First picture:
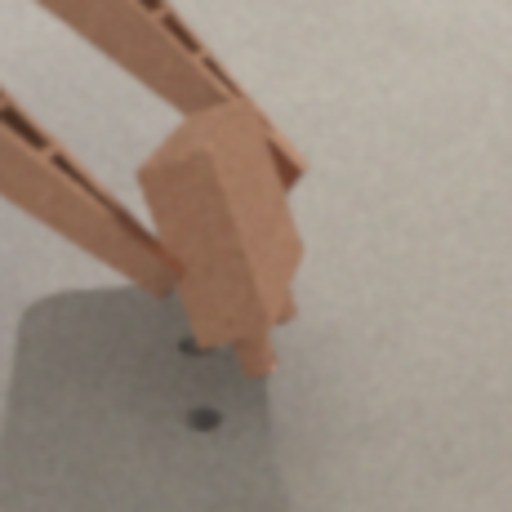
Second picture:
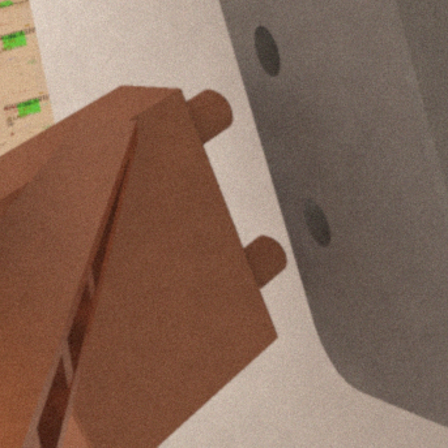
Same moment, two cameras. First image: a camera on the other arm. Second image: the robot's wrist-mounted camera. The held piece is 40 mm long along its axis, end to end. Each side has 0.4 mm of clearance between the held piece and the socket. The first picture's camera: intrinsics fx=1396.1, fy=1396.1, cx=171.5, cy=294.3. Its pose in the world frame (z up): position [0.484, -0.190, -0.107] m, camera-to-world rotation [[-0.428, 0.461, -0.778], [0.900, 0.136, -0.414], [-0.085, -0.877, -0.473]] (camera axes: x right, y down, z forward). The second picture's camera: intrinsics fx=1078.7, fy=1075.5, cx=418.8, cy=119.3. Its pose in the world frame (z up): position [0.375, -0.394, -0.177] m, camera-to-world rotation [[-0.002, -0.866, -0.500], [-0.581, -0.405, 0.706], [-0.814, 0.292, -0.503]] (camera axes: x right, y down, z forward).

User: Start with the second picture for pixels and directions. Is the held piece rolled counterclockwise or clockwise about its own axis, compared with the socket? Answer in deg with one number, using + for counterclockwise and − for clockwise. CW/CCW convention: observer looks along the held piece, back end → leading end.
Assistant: -11

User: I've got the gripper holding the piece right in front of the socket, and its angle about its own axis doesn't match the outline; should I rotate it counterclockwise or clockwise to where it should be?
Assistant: Rotate it 11° counterclockwise.

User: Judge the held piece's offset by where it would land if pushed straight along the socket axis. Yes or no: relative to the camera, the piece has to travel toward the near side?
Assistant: Yes

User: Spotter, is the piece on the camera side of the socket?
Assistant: No

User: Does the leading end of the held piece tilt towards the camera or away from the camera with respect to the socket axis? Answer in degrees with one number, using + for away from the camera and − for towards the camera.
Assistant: 13

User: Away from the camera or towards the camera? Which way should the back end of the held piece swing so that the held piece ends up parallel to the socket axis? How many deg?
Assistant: 13° away

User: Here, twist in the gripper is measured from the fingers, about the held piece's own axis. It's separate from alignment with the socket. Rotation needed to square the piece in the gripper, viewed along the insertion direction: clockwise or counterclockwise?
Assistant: Clockwise

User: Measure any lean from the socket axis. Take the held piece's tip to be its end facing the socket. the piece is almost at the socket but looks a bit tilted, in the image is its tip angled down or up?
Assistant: its tip is angled up.

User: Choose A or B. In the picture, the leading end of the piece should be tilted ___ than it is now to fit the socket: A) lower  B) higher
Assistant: A
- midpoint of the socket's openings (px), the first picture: x=200, y=380
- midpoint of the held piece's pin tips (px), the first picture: x=273, y=344
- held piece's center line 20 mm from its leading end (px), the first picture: x=235, y=239
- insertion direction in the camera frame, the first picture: [0.08, 0.88, 0.47]
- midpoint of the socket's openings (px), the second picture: x=292, y=138
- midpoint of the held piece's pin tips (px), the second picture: x=247, y=181
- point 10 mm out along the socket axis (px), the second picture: x=224, y=161
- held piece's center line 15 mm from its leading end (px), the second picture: x=171, y=237
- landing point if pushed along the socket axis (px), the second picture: x=264, y=174
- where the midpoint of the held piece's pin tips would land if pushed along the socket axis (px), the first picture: x=273, y=358
